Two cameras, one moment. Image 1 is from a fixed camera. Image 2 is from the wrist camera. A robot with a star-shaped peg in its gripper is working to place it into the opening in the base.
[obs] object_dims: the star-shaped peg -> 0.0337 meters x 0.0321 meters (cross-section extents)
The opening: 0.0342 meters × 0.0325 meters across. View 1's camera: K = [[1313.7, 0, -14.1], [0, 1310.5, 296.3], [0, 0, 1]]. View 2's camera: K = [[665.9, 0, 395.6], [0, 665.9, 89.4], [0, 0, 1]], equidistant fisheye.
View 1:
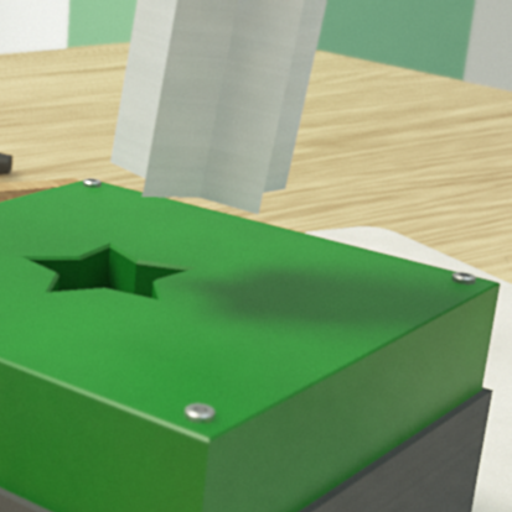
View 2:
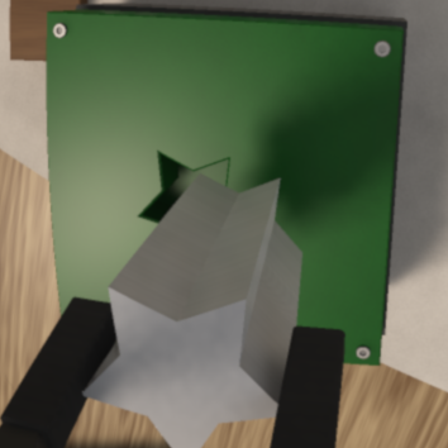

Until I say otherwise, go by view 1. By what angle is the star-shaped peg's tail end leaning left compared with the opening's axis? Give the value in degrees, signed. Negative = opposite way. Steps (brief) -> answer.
Tip at x=198, y=183
30 mm back along its center line: x=228, y=24
If it were straight, that would be at x=212, y=22
The difference has a component of 16.7 px right
At about 5.63 px/mm, that's 16.7 / 5.63 = 3.0 mm
Its tail end leans asin(3.0 / 30) = 6° that way, so its tip points left
Answer: -6
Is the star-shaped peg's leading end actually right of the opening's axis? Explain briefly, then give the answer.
Tip at x=198, y=183, opening at x=106, y=270
Gap along the axis ≈ 21.8 mm
Pushed straight in, it lands at x=188, y=292
Its miss has a component of 83.3 px right
Scale that way ≈ 5.09 px/mm
Offset = 83.3 / 5.09 = 16.4 mm
Answer: Yes
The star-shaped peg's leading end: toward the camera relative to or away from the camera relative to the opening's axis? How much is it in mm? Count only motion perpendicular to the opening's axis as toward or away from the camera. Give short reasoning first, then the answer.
View 1: tip at x=198, y=183, opening at x=106, y=270
View 2: tip at x=238, y=229, opening at x=193, y=204
Let g be the gap along the axis, d the offset away from view 1's camera, and s the offset to the right in view 1
s ≈ 16.4 mm
In view 1 it looks 17.5 mm out along the axis: 0.95 g + 0.32 d - 0.01 s = 17.5
In view 2 it looks 13.1 mm across the axis (right is positive): -0.97 d + 0.25 s = 13.1
Solving: g = 21.7 mm, d = -9.3 mm
Answer: Toward, 9.3 mm
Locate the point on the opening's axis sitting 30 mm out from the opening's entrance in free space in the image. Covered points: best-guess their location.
x=116, y=125
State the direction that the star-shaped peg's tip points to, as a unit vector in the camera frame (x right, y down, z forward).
[-0.12, 0.92, 0.37]
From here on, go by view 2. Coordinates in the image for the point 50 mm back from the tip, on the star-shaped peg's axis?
x=207, y=307
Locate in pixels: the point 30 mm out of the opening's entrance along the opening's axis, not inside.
x=161, y=239
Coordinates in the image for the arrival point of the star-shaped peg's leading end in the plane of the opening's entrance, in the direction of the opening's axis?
x=254, y=204
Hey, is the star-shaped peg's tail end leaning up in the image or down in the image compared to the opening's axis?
Up
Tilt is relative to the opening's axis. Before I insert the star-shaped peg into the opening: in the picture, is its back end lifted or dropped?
Lifted
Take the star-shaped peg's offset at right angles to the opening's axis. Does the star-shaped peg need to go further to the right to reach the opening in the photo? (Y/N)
N
